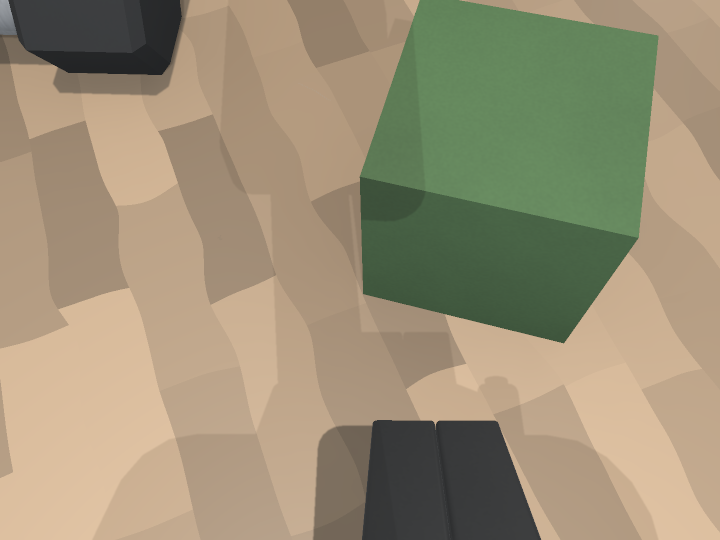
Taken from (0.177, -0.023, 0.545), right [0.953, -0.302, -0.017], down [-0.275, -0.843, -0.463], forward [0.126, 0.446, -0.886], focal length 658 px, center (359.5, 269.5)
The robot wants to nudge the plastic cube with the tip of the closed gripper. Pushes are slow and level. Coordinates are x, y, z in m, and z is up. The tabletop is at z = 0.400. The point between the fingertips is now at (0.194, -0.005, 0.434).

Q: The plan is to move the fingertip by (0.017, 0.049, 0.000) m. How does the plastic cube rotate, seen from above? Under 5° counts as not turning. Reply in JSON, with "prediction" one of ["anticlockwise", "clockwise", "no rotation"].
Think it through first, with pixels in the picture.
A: The push goes from (433, 465) to (428, 200).
In the picture, it goes mostly up.
The center of mass is at (496, 177). Projected to the push's height, it's at (504, 149).
The push's line passes left of the center of mass.
Pushing up, left of the center of mass, turns it clockwise.
Answer: {"prediction": "clockwise"}

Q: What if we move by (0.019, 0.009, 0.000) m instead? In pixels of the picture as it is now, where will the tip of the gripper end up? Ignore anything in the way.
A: (517, 379)

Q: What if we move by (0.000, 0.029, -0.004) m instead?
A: (377, 320)
